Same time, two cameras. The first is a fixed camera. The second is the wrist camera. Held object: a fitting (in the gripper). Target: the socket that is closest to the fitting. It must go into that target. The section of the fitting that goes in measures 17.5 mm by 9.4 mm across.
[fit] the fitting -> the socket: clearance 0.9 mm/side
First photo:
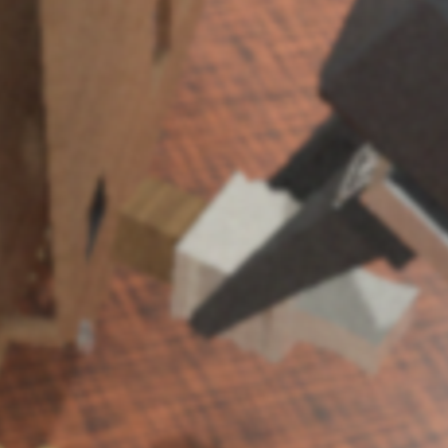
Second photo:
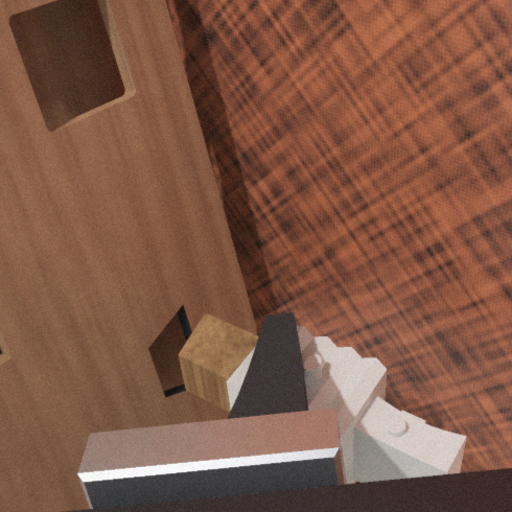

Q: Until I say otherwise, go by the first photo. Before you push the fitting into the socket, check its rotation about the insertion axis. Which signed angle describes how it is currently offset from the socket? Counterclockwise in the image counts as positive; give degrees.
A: +8°

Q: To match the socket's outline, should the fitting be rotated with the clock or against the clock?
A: with

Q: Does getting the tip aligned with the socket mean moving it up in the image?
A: No

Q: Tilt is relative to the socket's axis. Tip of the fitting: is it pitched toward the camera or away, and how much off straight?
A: Away, 10°

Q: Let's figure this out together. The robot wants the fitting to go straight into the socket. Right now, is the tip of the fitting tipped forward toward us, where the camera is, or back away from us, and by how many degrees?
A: Back away from us, 10 degrees.

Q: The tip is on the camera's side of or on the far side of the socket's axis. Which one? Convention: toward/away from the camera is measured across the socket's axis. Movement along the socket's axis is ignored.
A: Far side

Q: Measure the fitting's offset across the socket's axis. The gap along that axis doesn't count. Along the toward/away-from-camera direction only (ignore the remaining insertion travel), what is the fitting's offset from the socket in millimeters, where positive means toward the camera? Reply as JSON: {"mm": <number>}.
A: {"mm": -1.9}

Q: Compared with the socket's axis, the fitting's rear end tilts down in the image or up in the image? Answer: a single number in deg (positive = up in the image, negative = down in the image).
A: -17

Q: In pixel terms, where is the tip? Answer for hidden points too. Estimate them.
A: [133, 210]

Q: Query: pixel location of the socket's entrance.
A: [96, 213]

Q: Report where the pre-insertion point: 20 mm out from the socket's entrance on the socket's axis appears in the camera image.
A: [201, 226]

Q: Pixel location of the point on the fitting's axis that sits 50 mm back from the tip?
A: [368, 320]

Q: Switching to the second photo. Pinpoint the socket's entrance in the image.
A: [176, 358]

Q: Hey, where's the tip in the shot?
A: [195, 356]

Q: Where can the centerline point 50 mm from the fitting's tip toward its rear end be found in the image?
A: [421, 466]

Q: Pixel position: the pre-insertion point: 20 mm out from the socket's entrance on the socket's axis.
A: [244, 381]

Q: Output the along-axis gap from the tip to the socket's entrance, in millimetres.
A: 6.6 mm

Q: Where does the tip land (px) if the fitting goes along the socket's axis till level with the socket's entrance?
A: [174, 349]

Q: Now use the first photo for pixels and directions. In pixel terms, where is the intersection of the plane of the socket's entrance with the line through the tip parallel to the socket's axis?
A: [98, 206]

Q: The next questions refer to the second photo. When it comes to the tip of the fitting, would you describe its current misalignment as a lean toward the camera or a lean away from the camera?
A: Toward

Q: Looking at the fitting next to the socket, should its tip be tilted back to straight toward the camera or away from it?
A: Its tip should be tilted back away from the camera.

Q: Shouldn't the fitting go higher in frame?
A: No

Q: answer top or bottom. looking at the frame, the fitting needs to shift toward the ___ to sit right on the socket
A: bottom
